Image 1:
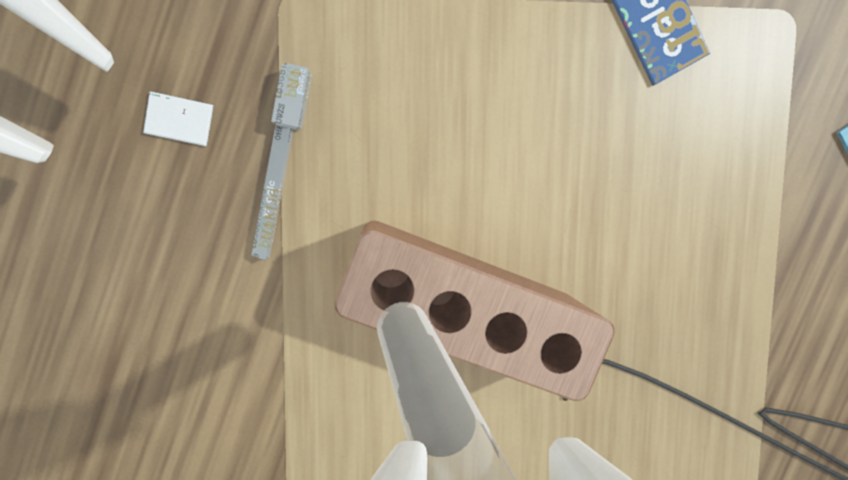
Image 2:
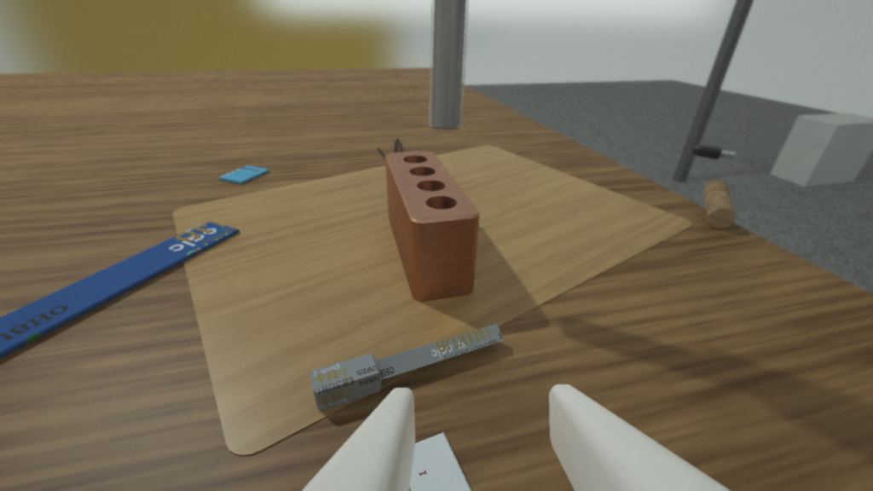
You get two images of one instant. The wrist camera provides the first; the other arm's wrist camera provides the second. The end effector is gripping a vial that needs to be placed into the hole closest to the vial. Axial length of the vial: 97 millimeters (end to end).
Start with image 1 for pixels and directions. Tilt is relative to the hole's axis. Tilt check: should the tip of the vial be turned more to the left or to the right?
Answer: right
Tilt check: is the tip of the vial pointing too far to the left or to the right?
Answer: left
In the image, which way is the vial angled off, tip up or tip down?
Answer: Tip up
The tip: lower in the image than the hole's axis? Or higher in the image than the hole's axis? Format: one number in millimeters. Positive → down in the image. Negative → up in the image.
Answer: 3
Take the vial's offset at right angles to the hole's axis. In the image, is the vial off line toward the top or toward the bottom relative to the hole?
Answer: Toward the bottom
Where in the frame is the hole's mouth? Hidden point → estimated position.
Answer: (392, 290)
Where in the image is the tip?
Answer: (402, 325)
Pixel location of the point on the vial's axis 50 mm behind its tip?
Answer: (440, 417)
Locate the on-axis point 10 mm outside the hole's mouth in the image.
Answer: (393, 297)
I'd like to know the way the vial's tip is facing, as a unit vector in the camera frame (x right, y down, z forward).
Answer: [-0.18, -0.21, 0.96]
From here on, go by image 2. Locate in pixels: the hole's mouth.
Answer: (441, 202)
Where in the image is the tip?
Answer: (445, 128)
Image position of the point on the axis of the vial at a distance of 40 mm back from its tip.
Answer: (449, 24)
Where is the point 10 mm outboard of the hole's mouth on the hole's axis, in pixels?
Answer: (441, 182)
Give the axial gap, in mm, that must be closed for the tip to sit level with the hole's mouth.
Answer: 34 mm
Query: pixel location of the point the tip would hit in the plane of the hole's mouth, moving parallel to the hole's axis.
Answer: (443, 199)
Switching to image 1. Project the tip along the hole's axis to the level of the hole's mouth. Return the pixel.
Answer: (398, 298)
